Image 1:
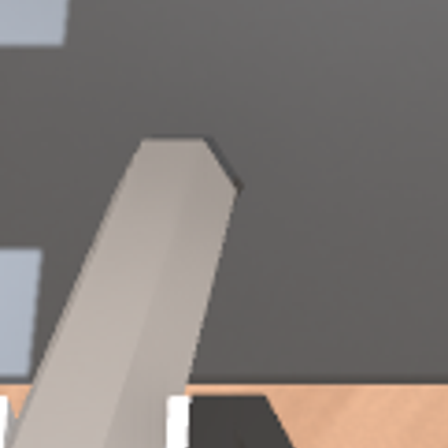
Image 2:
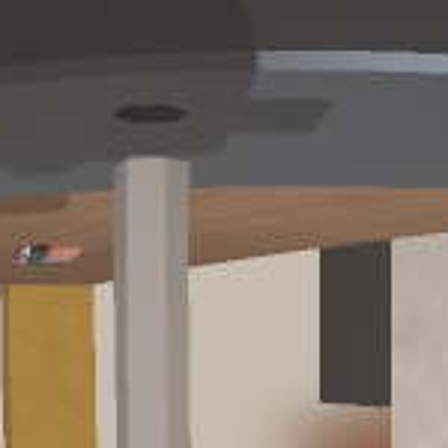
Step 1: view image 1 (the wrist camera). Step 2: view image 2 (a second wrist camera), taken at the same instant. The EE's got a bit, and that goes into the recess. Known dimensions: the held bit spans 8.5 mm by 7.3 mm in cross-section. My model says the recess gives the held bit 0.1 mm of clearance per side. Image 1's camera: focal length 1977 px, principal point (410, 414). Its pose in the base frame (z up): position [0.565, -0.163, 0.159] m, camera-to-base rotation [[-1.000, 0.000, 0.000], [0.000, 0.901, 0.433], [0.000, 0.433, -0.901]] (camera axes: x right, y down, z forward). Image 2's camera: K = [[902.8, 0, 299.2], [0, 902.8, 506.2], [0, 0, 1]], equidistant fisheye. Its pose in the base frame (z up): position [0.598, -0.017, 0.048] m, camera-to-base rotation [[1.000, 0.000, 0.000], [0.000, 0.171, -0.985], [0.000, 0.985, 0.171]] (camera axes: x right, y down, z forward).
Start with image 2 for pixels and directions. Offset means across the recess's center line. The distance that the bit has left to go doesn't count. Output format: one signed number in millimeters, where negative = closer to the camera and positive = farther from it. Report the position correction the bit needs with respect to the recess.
-2
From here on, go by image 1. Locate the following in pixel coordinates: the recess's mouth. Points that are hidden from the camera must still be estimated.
(184, 186)
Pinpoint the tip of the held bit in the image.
(176, 188)
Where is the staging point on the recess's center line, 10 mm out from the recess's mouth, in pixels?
(169, 234)
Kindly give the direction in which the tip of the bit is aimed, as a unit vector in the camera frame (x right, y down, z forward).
[0.00, -0.42, 0.91]
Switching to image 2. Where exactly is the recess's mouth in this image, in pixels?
(150, 114)
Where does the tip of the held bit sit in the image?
(151, 160)
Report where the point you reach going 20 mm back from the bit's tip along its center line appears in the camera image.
(151, 336)
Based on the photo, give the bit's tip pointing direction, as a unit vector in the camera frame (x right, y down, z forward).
[0.00, -0.98, -0.19]
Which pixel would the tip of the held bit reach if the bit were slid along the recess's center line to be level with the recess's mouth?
(152, 117)
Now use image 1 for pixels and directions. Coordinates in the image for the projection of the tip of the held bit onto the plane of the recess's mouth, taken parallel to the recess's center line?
(184, 165)
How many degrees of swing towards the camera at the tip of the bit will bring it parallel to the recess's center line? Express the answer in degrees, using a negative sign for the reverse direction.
1
